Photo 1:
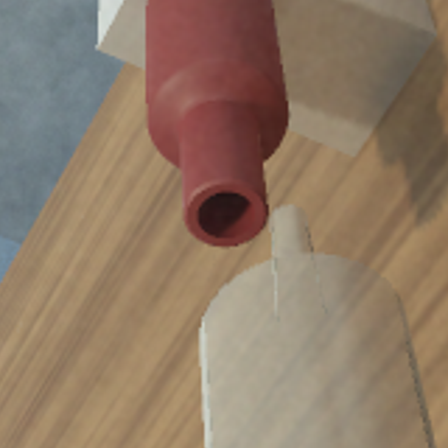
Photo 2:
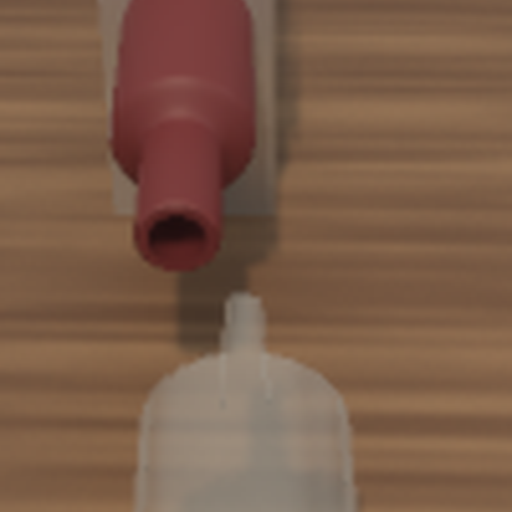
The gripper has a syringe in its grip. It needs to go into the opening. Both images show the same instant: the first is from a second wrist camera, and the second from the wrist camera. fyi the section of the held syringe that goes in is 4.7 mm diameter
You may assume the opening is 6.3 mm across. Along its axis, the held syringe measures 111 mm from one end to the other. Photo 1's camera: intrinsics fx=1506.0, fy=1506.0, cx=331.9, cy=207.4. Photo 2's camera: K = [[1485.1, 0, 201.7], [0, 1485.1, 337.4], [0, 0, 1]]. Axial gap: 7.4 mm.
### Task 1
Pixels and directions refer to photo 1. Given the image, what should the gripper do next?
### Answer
Shift the syringe 6.5 mm left and 4.0 mm farther from the camera. Then guide it straight in.
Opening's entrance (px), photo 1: [226, 215]
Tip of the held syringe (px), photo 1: [288, 219]
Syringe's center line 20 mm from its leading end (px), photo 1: [306, 348]
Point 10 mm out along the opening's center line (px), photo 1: [230, 273]
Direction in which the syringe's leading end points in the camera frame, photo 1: [-0.10, -0.59, 0.80]
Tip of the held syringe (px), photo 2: [243, 307]
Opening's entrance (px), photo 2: [177, 239]
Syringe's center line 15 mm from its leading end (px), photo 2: [244, 407]
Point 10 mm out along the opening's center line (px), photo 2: [174, 299]
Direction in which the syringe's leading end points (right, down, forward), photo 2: [0.02, -0.65, 0.76]
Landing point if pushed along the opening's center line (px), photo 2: [243, 263]
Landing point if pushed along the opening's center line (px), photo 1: [282, 178]
